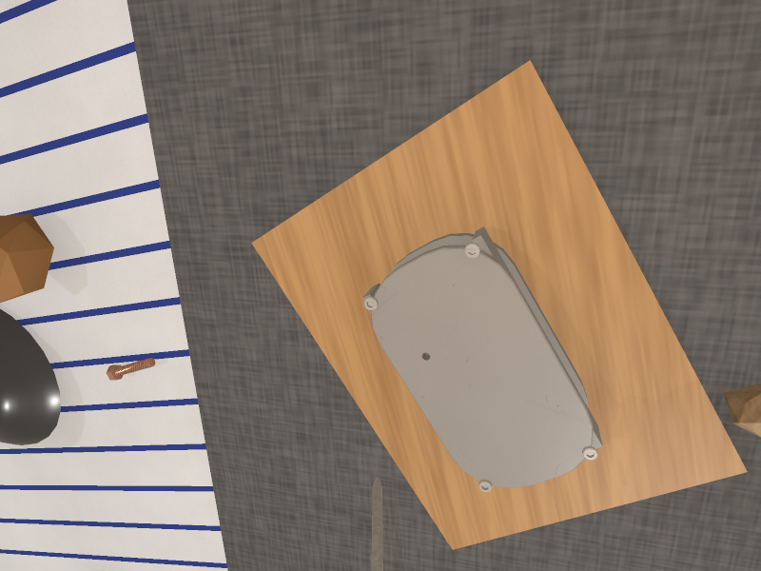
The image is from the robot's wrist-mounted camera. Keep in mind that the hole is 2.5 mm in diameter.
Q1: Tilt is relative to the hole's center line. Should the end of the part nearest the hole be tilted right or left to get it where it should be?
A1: right

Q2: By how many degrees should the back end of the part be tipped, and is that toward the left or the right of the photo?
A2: 15°, toward the left.

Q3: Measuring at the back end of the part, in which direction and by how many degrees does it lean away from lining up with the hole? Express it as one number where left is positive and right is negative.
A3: -15°

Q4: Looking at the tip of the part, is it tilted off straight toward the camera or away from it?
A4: Away

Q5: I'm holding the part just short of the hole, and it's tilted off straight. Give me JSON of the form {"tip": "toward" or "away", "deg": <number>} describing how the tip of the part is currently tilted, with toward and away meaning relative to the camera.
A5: {"tip": "away", "deg": 5}

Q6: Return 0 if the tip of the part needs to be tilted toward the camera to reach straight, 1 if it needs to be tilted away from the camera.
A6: 0
